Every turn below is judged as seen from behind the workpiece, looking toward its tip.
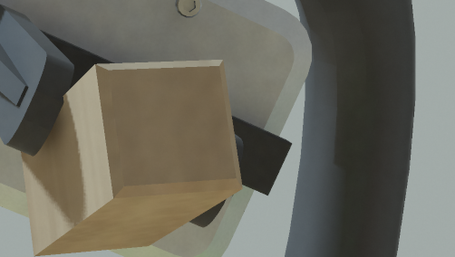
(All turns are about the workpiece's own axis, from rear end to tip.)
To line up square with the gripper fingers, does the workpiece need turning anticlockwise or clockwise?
anticlockwise
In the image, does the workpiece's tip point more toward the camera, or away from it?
toward
